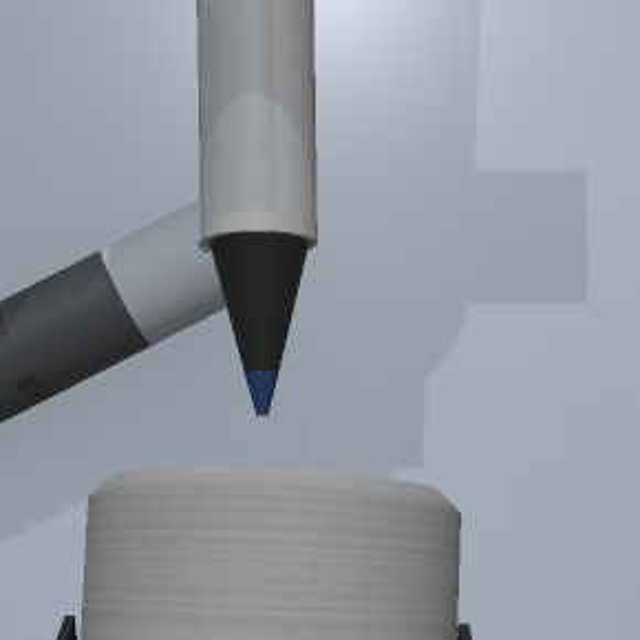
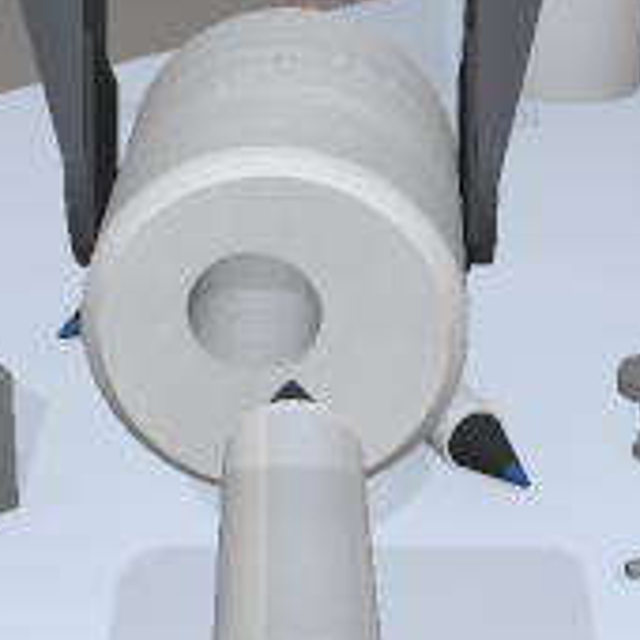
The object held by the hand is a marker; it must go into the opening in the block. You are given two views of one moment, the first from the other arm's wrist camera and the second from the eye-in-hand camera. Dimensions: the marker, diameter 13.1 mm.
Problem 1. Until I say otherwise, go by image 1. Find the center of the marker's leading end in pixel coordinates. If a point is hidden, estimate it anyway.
(262, 415)
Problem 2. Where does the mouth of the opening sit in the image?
(295, 485)
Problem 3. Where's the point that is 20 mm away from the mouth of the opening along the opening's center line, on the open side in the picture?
(302, 305)
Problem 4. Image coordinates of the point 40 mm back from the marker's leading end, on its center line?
(256, 58)
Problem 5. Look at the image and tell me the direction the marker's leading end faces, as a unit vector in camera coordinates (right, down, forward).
[0.01, 1.00, 0.03]
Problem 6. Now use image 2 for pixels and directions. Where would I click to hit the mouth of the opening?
(254, 313)
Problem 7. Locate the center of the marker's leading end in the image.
(291, 385)
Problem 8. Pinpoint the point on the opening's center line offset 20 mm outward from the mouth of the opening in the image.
(241, 405)
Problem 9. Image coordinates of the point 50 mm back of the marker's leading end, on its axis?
(296, 625)
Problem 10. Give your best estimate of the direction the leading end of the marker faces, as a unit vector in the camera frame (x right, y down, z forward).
[-0.08, -0.46, 0.88]
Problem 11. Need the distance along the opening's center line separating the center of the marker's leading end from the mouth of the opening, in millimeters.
8.3 mm
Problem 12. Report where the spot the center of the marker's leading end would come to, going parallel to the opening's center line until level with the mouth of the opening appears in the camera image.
(295, 349)
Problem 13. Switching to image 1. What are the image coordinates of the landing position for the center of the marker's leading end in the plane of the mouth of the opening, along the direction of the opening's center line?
(259, 488)
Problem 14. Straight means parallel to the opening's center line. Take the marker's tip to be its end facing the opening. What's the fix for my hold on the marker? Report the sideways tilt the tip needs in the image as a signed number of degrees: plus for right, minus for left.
-3°
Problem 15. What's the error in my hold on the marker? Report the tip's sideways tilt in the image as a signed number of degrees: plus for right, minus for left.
3°
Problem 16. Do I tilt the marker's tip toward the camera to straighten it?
Yes.
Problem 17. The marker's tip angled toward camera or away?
away
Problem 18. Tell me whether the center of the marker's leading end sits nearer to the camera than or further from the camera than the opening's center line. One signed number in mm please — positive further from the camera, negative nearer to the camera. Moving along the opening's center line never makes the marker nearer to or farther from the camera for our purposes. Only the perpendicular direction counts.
4.2
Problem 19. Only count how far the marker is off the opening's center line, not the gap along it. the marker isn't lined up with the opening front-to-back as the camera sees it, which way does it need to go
forward, toward the camera
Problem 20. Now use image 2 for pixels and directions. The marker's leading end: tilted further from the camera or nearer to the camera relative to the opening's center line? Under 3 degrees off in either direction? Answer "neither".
Further
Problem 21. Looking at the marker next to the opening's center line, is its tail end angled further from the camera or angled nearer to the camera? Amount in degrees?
Nearer, 6 degrees
